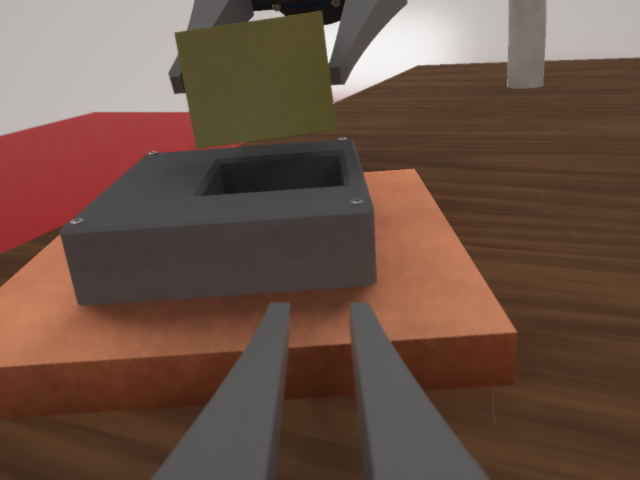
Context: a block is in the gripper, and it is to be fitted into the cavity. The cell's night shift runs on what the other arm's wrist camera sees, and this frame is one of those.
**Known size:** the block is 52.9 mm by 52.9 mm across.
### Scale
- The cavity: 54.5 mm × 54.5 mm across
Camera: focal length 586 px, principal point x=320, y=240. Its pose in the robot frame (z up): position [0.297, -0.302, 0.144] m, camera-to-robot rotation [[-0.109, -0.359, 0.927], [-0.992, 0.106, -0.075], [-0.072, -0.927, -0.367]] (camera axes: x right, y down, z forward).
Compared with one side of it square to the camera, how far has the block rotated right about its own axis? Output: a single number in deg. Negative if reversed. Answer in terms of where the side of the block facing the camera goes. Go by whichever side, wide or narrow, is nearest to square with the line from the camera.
-6
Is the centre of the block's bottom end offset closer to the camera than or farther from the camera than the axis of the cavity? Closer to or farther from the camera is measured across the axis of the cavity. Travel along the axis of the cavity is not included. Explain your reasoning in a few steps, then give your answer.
Leading end at x=273, y=133, cavity at x=275, y=170
Gap along the axis ≈ 14.4 mm
Pushed straight in, it lands at x=276, y=167
Its miss has a component of 3.3 px farther from the camera
Scale that way ≈ 0.59 px/mm
Offset = 3.3 / 0.59 = 5.6 mm
=> Farther
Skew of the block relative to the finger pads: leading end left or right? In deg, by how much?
5 deg right
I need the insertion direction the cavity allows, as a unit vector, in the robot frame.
[0.00, 0.00, -1.00]
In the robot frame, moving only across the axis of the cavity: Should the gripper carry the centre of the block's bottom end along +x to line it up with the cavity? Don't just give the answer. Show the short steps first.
Move right ≈ -0.4 mm, along [-0.01, -1.00, 0.00]
Move farther from the camera ≈ -5.6 mm, along [1.00, -0.01, 0.00]
x: -0.4 × -0.01 + -5.6 × 1.0 = -5.6 mm
=> No
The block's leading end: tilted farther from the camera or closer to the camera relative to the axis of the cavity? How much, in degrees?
7 deg closer
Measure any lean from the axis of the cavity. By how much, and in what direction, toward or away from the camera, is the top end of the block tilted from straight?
7° away from the camera
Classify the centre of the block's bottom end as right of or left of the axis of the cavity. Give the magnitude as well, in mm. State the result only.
0.4 mm right
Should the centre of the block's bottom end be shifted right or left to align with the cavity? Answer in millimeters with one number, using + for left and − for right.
0.4
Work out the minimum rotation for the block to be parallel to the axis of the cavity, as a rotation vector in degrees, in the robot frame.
[3, -7, 0]
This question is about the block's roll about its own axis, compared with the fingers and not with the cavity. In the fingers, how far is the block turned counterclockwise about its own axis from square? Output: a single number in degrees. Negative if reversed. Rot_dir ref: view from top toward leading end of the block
9
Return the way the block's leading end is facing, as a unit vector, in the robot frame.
[-0.12, -0.05, -0.99]
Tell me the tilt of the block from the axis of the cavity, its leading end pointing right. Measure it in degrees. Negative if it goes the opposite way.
3
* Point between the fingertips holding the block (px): x=254, y=80
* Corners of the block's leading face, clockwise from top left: x=196, y=149, x=221, y=135, x=335, y=120, x=337, y=130
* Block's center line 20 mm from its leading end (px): x=265, y=83
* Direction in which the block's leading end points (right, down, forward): [0.13, 0.96, 0.26]
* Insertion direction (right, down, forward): [0.07, 0.93, 0.37]
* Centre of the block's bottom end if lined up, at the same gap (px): x=272, y=136
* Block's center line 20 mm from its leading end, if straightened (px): x=267, y=83
